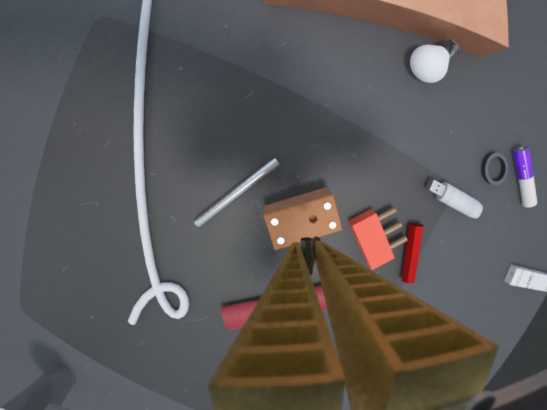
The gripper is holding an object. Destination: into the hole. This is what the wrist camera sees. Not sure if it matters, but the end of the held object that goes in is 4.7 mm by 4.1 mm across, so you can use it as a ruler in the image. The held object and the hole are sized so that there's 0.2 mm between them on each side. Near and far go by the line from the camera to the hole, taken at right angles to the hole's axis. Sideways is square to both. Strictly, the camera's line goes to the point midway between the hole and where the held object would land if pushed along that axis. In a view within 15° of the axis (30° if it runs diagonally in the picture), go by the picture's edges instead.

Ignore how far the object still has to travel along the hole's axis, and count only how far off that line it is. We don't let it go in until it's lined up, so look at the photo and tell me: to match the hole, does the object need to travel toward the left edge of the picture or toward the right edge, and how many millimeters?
Toward the right edge, 3 mm
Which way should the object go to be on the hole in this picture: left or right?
right
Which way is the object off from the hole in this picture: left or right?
left
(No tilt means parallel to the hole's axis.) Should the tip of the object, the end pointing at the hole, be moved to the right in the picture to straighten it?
No
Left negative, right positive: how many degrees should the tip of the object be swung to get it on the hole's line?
-12°
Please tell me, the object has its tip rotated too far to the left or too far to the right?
Too far to the right.
